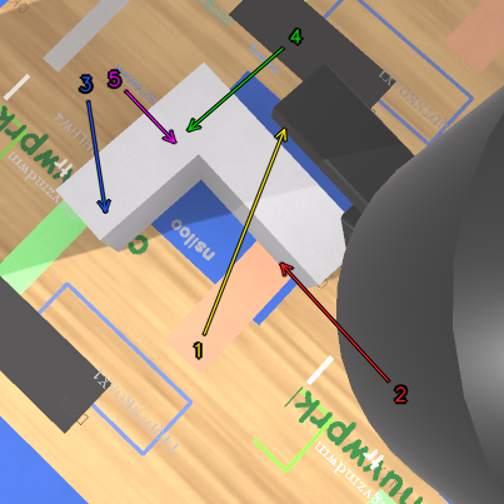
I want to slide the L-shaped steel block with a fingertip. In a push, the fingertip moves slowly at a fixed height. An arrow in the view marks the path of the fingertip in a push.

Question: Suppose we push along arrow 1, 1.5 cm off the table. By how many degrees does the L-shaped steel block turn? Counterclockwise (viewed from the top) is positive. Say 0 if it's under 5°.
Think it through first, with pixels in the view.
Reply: The push goes from [204, 334] to [284, 129].
In the view, it goes mostly up.
The center of mass is at [214, 183].
The push's line passes right of the center of mass.
Pushing up, right of the center of mass, turns it counterclockwise.
Answer: 44
